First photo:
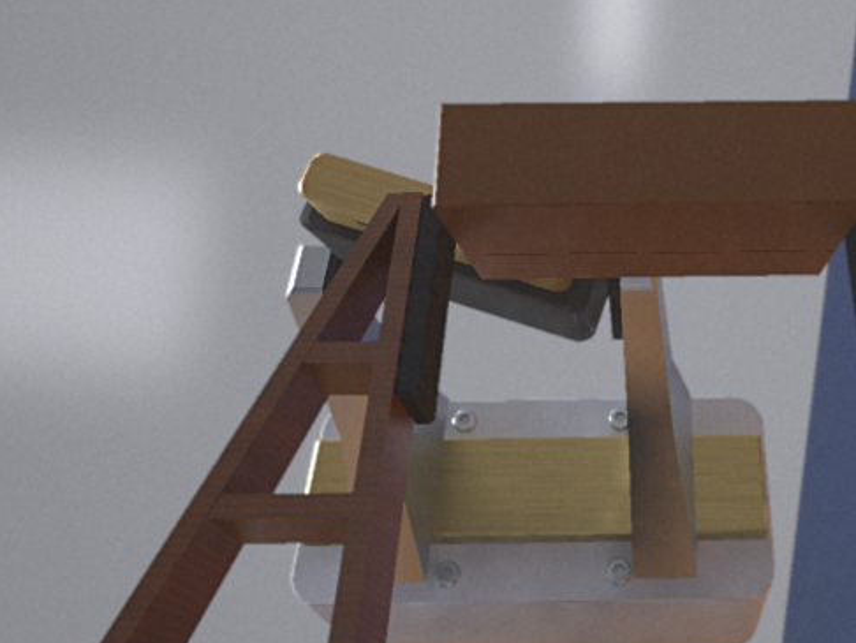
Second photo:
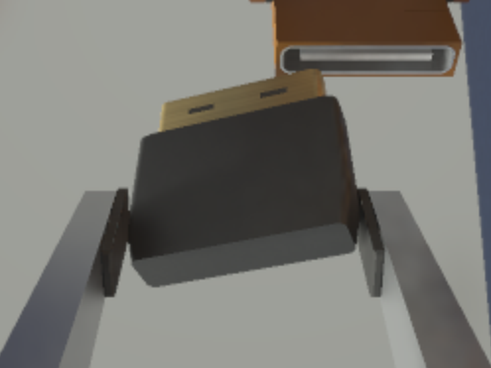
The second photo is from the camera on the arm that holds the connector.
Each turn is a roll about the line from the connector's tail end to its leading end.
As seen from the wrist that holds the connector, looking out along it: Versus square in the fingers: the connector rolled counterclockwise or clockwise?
counterclockwise
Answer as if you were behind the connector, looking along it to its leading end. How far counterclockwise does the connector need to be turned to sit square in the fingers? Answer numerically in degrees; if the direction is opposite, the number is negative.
-18
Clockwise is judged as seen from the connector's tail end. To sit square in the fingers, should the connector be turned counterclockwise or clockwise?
clockwise
